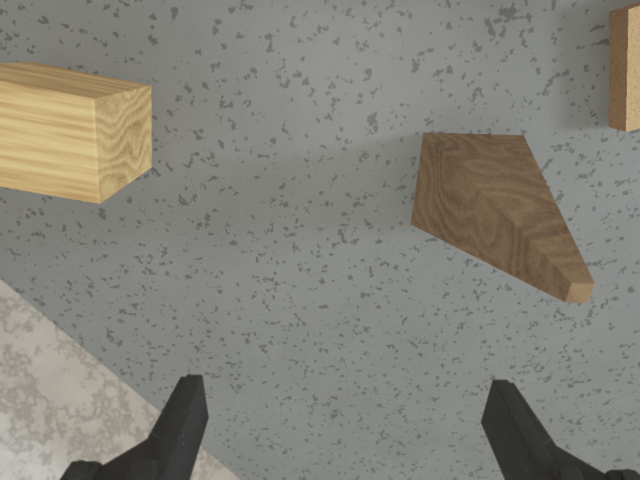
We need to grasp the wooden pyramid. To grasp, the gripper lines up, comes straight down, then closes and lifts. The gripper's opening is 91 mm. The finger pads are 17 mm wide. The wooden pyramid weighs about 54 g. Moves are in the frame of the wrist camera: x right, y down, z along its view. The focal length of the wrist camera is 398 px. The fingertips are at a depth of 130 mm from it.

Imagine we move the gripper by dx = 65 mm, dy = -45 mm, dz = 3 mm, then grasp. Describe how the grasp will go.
It's held firmly, and lifts cleanly.
